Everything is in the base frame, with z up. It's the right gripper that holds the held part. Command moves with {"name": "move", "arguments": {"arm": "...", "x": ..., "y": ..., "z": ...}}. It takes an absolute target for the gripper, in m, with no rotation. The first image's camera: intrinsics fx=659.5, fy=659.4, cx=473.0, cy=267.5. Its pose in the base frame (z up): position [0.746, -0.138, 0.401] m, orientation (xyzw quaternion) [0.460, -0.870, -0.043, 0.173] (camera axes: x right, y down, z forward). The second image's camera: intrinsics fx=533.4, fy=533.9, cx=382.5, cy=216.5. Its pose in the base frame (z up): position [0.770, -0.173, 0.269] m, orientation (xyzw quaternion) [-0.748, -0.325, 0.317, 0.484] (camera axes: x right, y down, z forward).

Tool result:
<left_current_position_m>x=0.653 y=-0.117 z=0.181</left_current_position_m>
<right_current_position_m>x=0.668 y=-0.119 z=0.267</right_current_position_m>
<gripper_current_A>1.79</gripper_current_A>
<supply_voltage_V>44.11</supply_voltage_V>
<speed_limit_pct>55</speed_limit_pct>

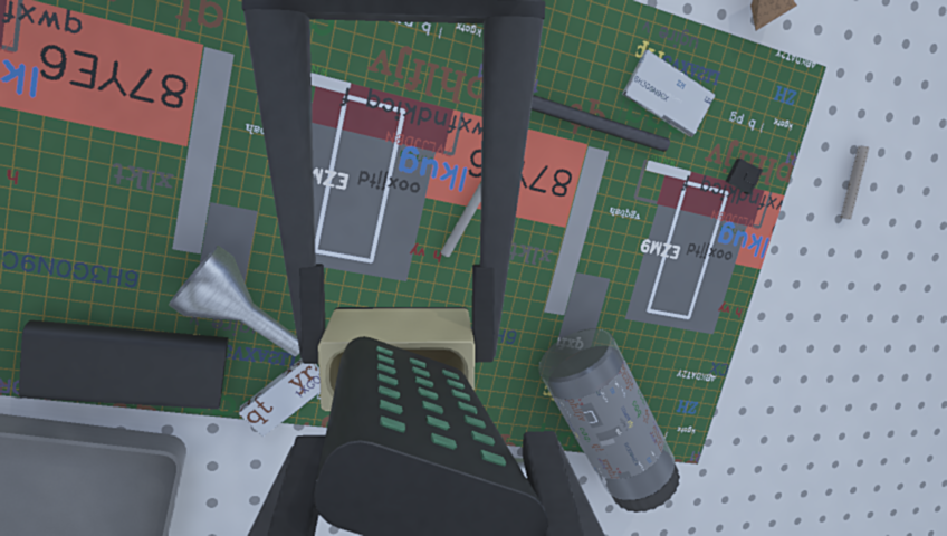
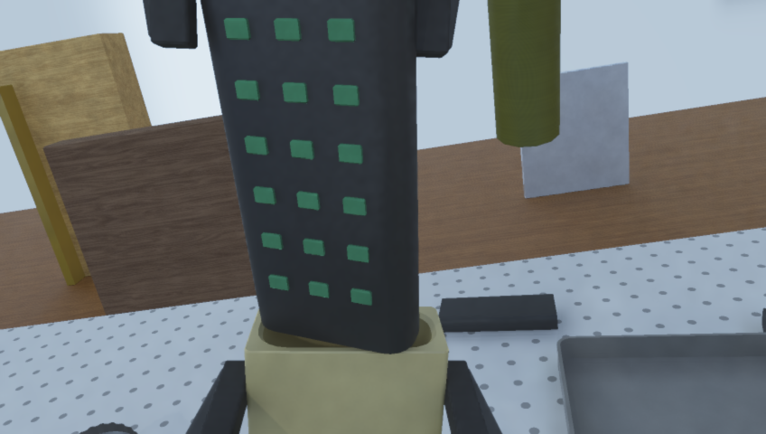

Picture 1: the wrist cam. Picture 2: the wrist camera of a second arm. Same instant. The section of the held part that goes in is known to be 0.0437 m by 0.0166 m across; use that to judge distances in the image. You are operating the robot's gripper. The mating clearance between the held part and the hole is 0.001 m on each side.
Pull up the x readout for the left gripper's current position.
0.653 m

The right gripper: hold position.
{"name": "move", "arguments": {"arm": "right", "x": 0.668, "y": -0.119, "z": 0.267}}
